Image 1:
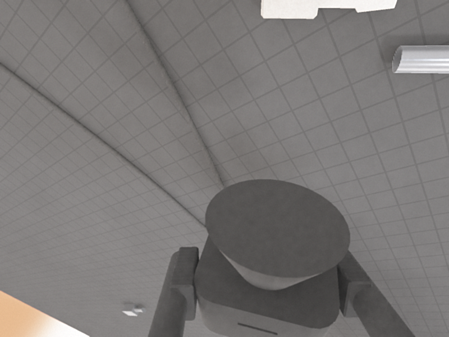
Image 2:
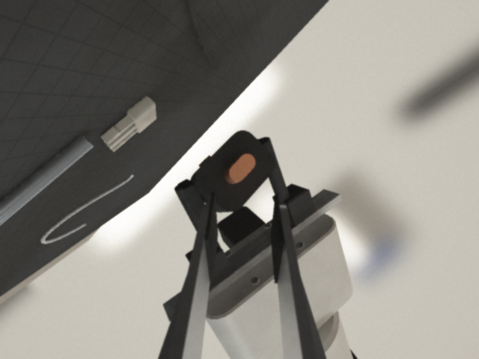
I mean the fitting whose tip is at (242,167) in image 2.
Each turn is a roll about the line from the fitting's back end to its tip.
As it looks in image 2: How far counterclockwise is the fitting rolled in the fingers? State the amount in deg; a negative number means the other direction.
15
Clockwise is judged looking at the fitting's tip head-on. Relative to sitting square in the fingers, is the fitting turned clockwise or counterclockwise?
Counterclockwise
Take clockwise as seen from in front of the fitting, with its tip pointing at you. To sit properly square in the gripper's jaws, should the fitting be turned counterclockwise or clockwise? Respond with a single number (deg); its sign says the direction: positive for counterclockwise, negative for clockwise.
-15
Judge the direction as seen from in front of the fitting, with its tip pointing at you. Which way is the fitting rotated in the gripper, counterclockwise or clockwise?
Counterclockwise
